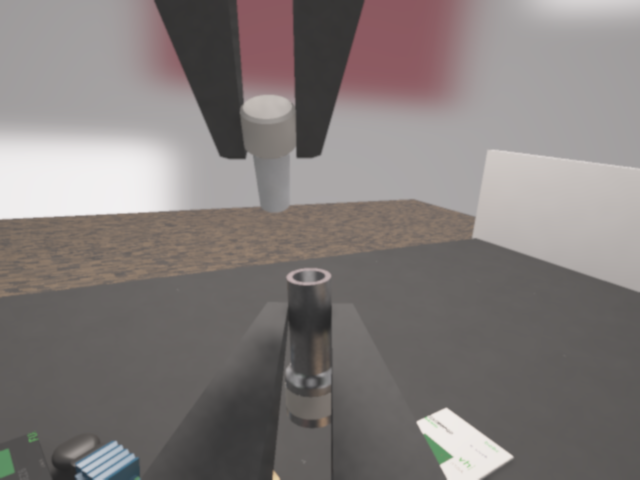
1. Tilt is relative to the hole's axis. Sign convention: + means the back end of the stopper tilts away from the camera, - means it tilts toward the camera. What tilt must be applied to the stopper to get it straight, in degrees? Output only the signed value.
+28

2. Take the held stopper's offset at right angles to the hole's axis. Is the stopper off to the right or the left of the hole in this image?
The left

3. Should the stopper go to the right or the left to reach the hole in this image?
The right
